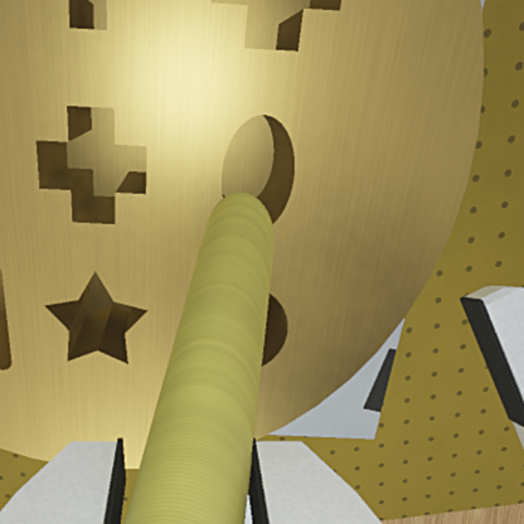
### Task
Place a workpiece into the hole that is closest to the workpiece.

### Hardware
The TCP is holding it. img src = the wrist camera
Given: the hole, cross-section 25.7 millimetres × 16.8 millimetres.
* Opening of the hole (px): (257, 176)
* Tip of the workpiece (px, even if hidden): (239, 242)
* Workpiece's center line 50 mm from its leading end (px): (209, 399)
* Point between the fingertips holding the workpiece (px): (186, 458)
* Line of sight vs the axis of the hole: 10°
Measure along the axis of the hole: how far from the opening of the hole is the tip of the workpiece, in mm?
Can't tell exactly from nearly end-on: probably 6 to 21 mm. A side view would help.
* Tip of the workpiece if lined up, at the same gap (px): (263, 184)
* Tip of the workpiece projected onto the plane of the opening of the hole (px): (235, 230)
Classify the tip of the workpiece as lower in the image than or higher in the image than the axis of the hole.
Lower
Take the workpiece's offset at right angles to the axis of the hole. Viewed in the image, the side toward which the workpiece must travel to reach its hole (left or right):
Right
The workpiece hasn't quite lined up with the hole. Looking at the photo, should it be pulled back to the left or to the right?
It should be pulled back to the right.
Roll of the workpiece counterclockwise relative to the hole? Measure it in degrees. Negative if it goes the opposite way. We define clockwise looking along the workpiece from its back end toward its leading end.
3
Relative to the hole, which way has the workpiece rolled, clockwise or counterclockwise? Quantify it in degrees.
Counterclockwise, 3°
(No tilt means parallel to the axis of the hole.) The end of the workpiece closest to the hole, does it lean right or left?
It leans right.
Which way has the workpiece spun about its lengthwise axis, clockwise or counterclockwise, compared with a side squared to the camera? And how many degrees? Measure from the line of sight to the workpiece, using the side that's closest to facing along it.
Counterclockwise, 7°
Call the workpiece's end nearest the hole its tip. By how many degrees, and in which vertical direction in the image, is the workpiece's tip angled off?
16° up
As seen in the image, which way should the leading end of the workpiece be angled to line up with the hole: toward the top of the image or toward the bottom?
bottom
